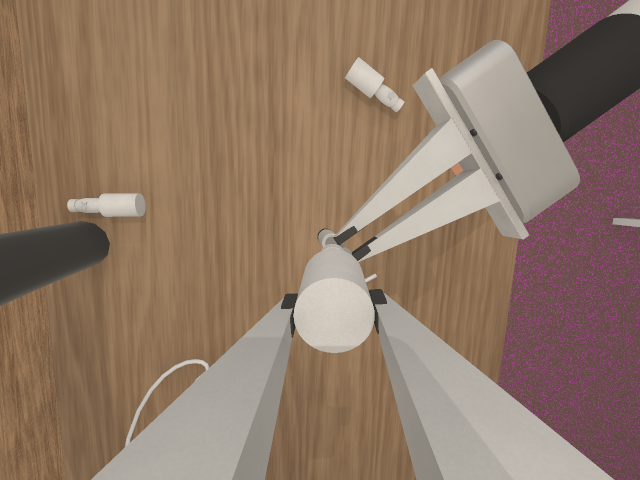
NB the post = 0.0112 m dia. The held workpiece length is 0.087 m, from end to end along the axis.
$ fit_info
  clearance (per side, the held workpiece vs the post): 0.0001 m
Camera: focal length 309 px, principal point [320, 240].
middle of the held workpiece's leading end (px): [332, 256]
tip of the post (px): [343, 255]
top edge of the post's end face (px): [344, 247]
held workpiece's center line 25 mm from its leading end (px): [332, 268]
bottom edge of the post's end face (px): [343, 264]
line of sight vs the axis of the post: 14.2°
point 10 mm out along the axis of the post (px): [346, 258]
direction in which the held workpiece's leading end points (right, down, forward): [0.03, -0.21, 0.98]
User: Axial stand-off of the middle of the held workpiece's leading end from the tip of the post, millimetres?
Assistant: Can't tell exactly when looking along the axis: about 0 to 12 mm. A side view would settle it.
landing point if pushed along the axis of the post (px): [332, 256]
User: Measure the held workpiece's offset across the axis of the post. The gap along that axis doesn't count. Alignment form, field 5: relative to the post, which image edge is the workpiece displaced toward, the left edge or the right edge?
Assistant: Left edge
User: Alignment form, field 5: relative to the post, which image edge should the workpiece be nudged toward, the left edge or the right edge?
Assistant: Right edge
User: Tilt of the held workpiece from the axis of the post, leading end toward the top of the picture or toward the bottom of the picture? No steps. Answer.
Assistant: up
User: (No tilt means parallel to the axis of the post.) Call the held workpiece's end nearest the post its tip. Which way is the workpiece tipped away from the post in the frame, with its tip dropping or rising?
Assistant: rising
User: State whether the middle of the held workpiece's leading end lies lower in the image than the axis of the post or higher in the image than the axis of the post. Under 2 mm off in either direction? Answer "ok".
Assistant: ok
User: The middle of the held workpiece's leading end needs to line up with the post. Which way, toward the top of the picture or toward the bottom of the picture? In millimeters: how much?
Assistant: 0.0 mm
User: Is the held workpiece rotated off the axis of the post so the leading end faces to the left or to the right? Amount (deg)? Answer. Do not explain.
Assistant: 7.3° right
